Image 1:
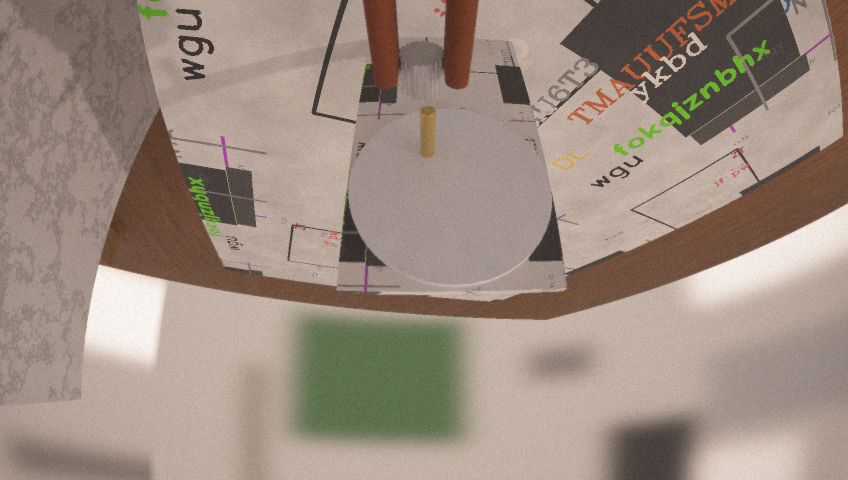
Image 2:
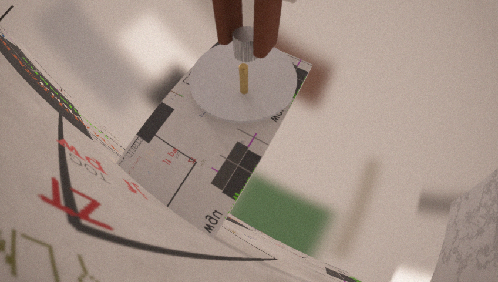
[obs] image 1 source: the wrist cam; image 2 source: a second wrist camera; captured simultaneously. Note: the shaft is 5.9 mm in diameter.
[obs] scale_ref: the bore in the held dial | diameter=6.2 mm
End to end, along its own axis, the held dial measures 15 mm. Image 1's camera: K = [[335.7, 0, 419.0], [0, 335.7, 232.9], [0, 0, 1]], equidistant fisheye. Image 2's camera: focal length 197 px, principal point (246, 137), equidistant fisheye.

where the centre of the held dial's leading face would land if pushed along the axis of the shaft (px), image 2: (246, 67)
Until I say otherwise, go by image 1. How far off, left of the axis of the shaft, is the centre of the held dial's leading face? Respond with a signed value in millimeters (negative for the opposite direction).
2.3
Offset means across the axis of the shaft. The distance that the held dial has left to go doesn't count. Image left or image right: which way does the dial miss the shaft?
Image left
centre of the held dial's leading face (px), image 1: (421, 87)
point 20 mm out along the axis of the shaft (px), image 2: (242, 40)
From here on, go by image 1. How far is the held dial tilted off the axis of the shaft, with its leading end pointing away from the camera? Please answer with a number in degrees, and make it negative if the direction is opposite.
-0.1
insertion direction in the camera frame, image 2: [0.01, 0.40, 0.92]
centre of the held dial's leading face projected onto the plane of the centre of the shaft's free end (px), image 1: (421, 110)
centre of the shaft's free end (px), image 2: (243, 66)
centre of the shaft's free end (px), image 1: (428, 110)
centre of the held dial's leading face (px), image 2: (246, 53)
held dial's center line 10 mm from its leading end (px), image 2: (246, 40)
